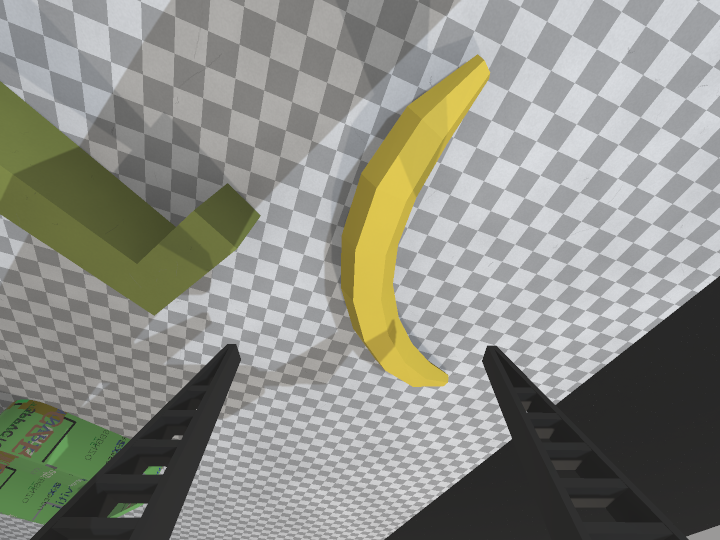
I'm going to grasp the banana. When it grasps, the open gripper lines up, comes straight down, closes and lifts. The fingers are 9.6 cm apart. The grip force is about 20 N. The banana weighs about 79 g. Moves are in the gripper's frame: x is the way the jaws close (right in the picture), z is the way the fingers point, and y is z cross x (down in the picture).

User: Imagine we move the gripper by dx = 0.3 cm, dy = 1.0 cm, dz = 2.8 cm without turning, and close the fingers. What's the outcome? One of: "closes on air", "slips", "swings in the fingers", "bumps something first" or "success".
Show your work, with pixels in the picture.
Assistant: Open fingertips: (270, 320) and (466, 321)
Their height above the table: 3.4 cm
Way in: clear.
Between the pads: nothing. They close 1.0 cm short of it.
Answer: closes on air

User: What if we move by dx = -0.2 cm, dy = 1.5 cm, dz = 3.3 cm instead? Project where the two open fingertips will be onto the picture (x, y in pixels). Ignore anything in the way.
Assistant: (263, 322) and (451, 323)

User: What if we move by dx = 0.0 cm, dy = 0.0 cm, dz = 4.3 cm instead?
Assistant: (267, 286) and (455, 287)

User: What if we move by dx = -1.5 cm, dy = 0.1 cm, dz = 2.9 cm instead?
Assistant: (229, 304) and (431, 305)

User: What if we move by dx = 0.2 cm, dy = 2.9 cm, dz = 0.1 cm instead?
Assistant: (258, 393) and (472, 395)

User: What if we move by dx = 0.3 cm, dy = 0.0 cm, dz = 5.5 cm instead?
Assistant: (278, 273) and (455, 274)

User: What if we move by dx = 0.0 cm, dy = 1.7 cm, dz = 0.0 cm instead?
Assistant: (247, 379) and (474, 381)

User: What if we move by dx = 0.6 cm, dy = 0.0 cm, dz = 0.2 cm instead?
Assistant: (255, 347) and (497, 348)

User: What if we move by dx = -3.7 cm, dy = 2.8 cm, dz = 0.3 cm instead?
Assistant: (173, 387) and (386, 389)
